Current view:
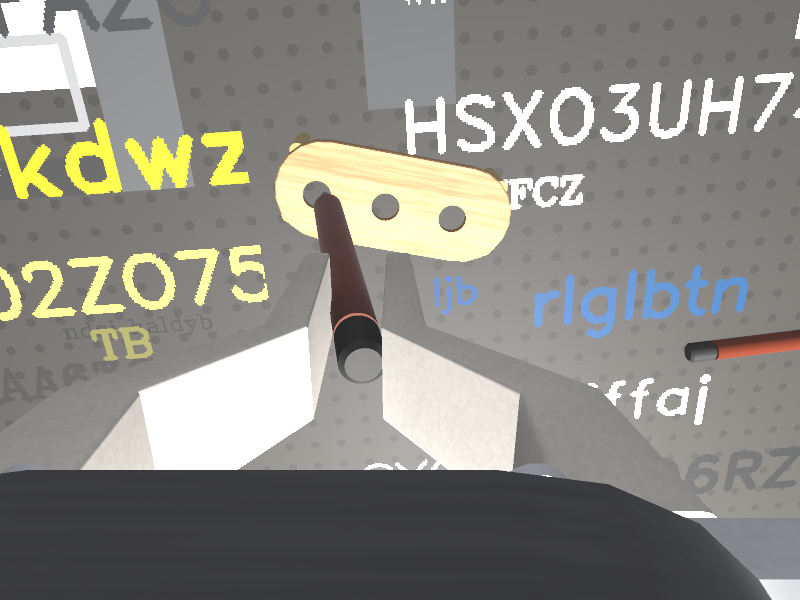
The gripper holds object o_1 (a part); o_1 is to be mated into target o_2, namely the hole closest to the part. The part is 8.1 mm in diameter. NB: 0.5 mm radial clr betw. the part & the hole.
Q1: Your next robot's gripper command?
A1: Tilt the part's tail end 7.1 deg to the left, pivoting on its leading end. Shift the part 2.8 mm to the left and 2.0 mm toward the bottom of the picture. Then slide it straight in.
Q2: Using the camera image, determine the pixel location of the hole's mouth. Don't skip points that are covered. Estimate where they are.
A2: (316, 195)
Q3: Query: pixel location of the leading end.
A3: (324, 192)
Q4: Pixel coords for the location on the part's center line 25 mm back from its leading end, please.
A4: (329, 214)
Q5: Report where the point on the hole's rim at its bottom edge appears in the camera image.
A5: (317, 208)
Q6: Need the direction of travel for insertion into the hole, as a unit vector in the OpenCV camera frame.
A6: [-0.05, -0.42, 0.91]
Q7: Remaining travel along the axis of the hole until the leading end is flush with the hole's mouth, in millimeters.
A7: 4.3 mm
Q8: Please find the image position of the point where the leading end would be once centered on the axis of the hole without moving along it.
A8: (315, 198)
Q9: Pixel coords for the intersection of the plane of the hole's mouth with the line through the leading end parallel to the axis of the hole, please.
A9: (325, 188)
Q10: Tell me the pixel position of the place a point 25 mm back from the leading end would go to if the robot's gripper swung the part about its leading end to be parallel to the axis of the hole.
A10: (318, 214)
